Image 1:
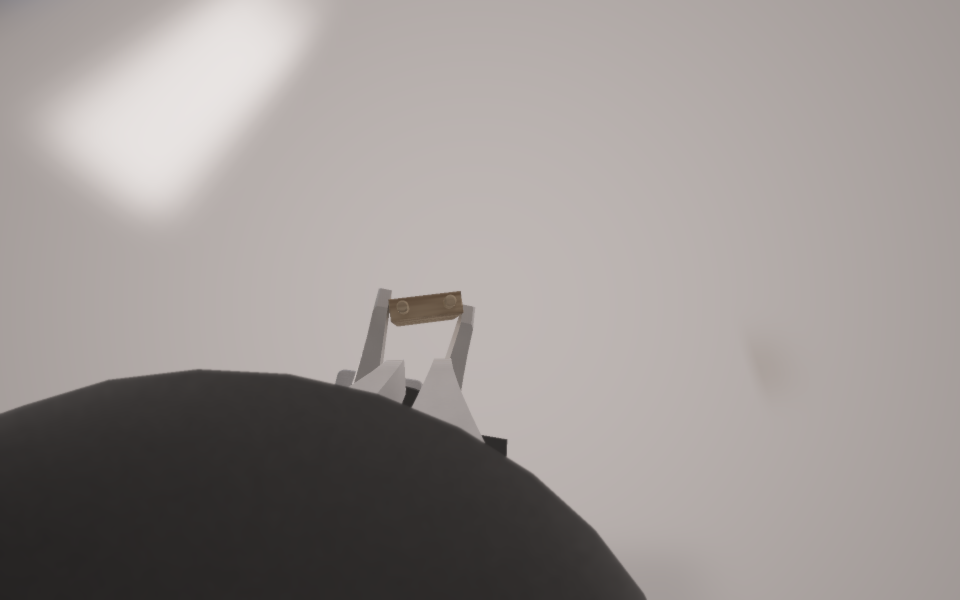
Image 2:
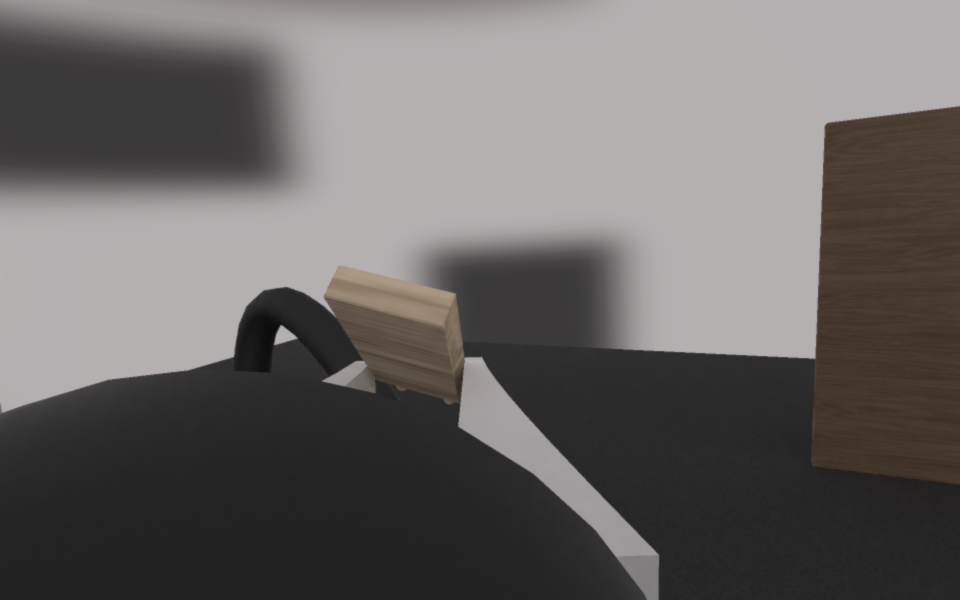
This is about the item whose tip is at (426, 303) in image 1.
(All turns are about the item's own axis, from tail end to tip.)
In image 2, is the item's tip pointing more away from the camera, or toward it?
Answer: away
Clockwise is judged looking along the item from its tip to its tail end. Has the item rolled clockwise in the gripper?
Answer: no
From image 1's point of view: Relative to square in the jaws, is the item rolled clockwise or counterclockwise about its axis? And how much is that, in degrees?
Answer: counterclockwise, 18.2 degrees
